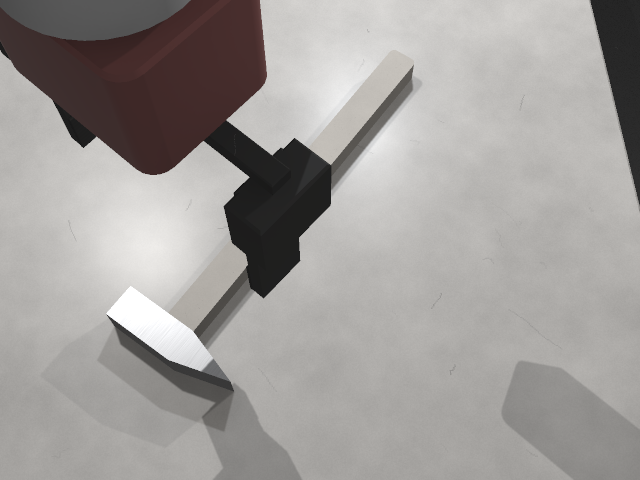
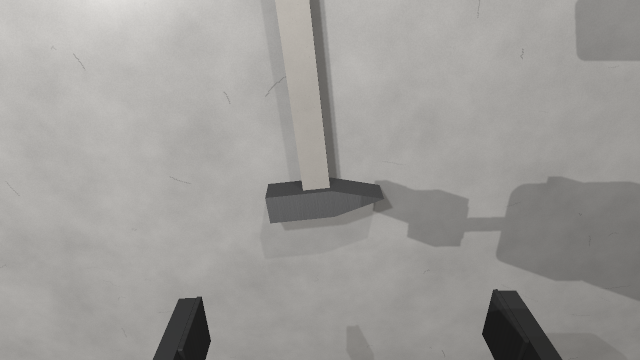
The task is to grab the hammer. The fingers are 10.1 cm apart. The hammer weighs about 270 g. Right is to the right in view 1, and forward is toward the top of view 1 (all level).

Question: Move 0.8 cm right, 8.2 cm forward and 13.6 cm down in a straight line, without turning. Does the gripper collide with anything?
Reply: No.
